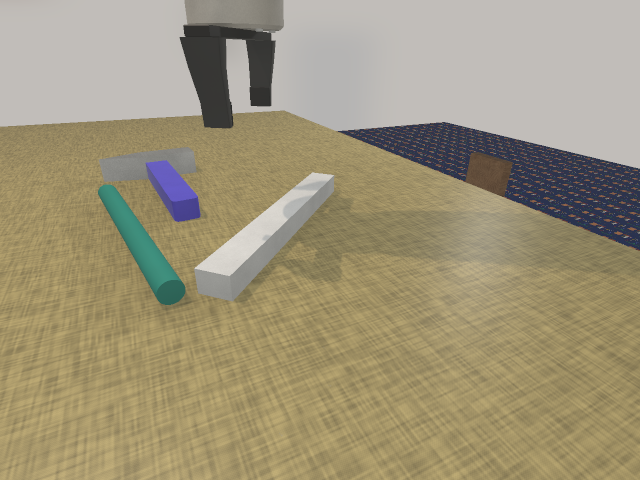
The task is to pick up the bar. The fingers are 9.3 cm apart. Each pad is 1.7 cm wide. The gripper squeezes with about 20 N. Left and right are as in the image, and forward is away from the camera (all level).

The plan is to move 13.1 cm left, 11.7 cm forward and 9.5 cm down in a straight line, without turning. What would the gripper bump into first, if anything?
The hammer
